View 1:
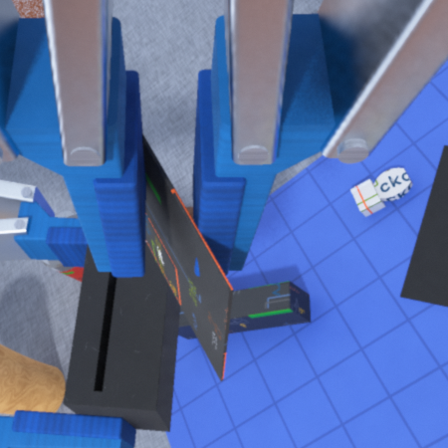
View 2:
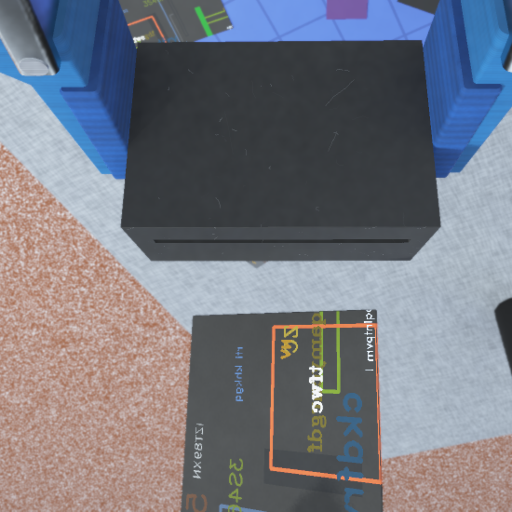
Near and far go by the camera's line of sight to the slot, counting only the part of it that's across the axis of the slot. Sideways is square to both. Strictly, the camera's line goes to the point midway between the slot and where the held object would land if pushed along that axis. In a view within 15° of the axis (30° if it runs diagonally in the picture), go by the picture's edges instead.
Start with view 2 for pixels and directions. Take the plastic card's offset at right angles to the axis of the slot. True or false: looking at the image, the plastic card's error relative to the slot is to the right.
False

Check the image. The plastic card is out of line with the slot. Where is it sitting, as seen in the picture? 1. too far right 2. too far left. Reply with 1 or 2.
2

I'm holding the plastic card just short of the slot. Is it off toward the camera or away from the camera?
It's off away from the camera.

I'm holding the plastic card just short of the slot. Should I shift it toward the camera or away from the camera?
I should shift it toward the camera.

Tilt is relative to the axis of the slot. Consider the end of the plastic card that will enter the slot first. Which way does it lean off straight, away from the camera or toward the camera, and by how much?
Toward the camera, 2.7°
